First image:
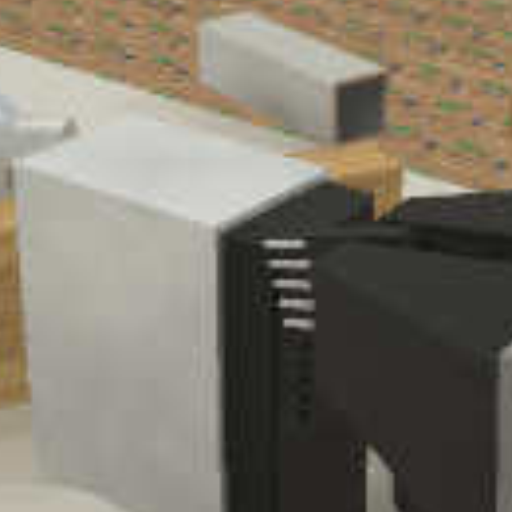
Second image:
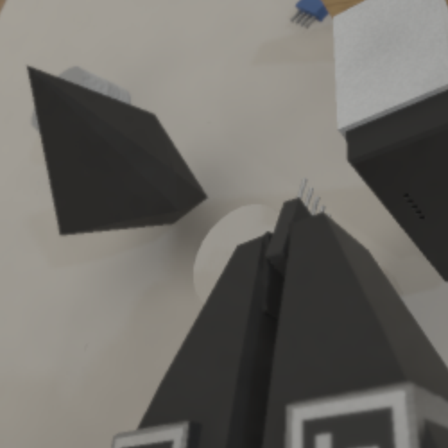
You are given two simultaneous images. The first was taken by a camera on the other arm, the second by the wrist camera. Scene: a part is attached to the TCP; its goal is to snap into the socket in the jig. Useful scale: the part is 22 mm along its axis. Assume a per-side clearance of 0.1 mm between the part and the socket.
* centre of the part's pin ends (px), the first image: [277, 283]
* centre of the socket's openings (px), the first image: [305, 381]
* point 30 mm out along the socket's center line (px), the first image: [498, 452]
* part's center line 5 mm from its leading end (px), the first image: [307, 284]
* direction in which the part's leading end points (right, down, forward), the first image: [-0.73, -0.03, 0.69]
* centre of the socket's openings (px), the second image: [414, 207]
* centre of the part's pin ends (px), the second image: [317, 198]
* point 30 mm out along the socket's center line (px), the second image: [429, 329]
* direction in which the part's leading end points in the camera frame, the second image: [0.18, -0.75, 0.64]
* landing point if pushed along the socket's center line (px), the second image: [317, 175]
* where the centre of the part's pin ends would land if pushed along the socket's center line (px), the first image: [240, 271]

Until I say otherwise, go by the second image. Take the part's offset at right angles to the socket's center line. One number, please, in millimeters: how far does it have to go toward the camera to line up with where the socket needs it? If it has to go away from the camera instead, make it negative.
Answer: -14.6 mm

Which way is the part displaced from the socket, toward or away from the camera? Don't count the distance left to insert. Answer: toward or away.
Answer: toward

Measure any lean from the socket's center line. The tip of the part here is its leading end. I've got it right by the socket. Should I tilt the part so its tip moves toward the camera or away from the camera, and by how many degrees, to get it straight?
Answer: Tip toward the camera, 13.8°

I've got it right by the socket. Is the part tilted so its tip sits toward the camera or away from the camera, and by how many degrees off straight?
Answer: Tip away from the camera, 13.8°

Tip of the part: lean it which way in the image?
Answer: Left

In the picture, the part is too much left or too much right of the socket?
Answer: Too much left

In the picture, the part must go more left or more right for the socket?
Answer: More right

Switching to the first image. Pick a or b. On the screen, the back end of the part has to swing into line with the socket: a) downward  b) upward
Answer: a

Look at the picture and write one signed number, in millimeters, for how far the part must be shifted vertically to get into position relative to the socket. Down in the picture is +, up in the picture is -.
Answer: +10.5 mm

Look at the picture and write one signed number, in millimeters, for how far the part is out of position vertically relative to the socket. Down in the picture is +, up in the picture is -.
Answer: -10.5 mm
